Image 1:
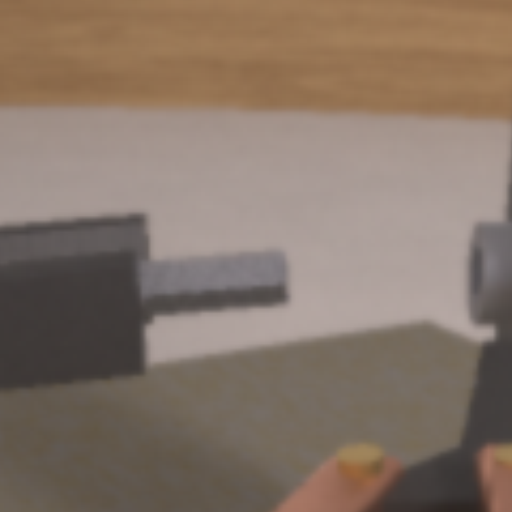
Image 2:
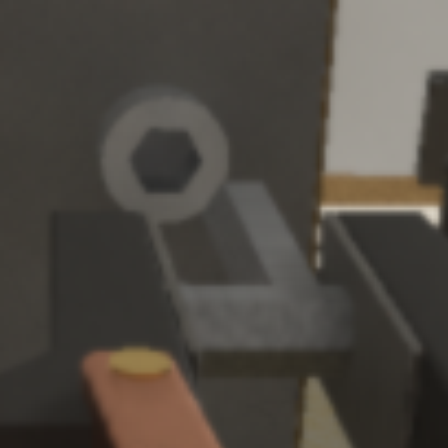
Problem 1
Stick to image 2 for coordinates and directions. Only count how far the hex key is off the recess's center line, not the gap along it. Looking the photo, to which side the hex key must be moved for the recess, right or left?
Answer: Left
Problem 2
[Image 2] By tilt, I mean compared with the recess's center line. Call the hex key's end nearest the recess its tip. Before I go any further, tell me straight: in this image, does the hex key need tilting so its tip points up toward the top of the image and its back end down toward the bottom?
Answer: No
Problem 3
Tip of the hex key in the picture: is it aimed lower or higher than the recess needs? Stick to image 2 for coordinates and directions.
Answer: higher
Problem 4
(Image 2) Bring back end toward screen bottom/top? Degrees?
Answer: Toward screen top, 6°
